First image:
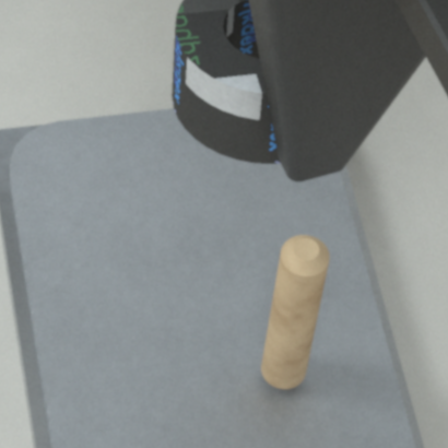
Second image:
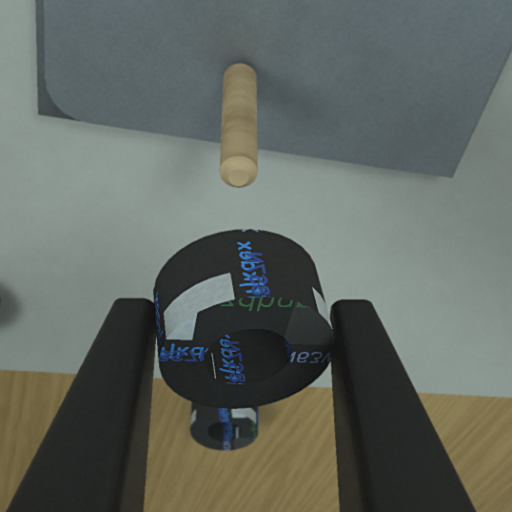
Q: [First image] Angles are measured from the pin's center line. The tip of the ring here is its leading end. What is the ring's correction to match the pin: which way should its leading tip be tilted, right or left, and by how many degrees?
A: Left, 2 degrees
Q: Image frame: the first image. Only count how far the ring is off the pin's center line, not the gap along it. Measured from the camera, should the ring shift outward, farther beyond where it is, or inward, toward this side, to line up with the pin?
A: Outward
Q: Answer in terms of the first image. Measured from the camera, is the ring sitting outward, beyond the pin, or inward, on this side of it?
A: Inward
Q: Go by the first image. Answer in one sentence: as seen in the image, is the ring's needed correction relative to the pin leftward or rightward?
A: Its needed correction is rightward.
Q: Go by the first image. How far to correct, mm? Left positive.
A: -10 mm
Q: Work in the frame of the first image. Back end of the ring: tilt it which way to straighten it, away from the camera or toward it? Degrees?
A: Toward the camera, 8°
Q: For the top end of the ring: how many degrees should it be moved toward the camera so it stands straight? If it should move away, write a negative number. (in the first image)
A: +8°
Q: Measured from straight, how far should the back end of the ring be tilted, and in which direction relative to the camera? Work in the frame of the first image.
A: 8°, toward the camera
